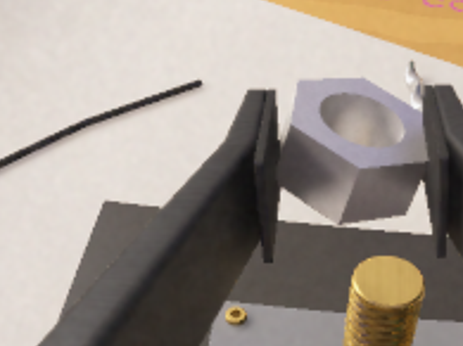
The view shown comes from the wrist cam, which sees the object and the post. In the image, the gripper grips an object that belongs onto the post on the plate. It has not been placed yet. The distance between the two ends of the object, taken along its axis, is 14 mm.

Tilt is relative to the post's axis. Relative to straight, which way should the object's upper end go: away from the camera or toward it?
Its upper end should go toward the camera.

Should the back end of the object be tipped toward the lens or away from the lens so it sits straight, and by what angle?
Toward the lens, 2°

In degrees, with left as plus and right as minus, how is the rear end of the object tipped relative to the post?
-11°

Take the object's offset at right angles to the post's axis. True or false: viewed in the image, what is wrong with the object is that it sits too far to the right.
False
